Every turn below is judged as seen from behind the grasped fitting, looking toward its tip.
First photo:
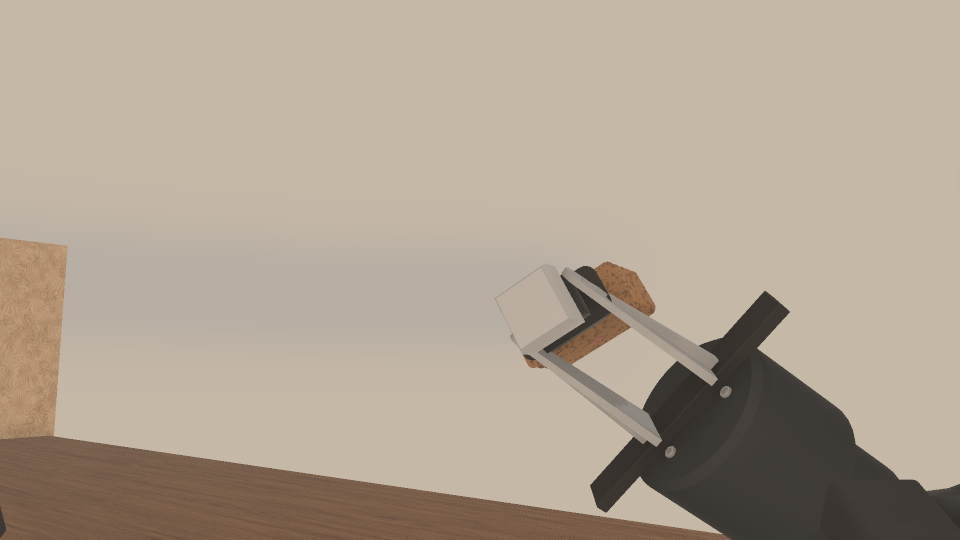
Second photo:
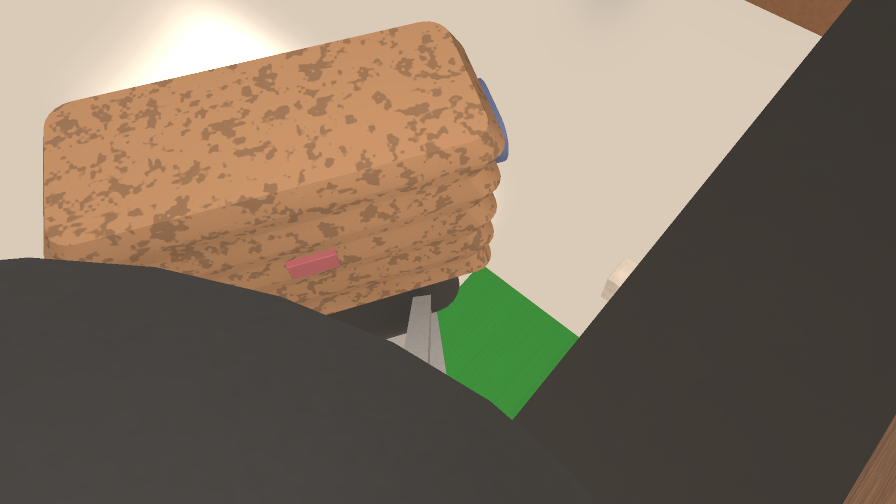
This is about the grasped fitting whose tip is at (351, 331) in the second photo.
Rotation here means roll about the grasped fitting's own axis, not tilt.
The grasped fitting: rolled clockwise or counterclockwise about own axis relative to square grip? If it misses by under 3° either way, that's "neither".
Counterclockwise
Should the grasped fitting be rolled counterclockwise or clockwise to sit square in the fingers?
Clockwise
